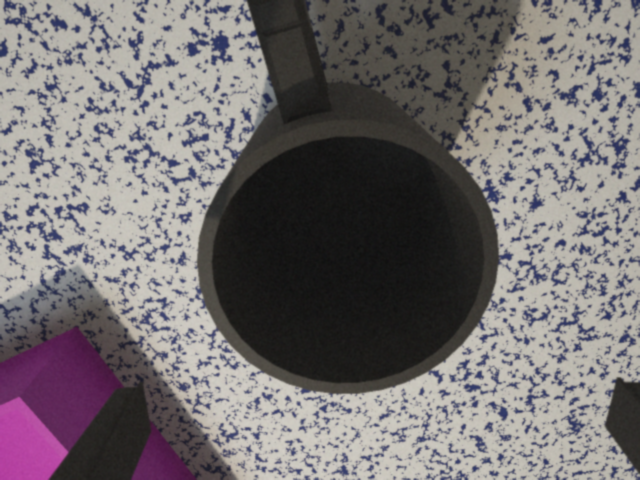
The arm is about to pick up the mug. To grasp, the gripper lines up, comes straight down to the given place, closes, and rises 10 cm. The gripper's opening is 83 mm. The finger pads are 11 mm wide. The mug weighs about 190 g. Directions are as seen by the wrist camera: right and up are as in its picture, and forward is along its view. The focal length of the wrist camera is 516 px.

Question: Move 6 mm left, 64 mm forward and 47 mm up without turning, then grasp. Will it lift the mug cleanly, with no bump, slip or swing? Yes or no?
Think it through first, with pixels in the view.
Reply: Open fingertips: (197, 185) and (470, 182)
Their height above the table: 44 mm
Way in: clear.
The fingers overlap it by 41 mm from their tips.
Width at the pads: 69 mm
Once gripped, the pads press on it about 10° from head-on.
Weight: about 190 g
Center of mass: (334, 189), 5 mm horizontally from the middle of where it's gripped
The pads can hold that.
Answer: Yes

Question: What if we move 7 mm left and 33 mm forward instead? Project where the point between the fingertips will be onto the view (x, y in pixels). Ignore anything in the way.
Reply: (334, 361)

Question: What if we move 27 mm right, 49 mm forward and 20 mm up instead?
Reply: (457, 275)

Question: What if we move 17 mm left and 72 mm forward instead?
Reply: (300, 332)

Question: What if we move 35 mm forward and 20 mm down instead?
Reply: (362, 441)
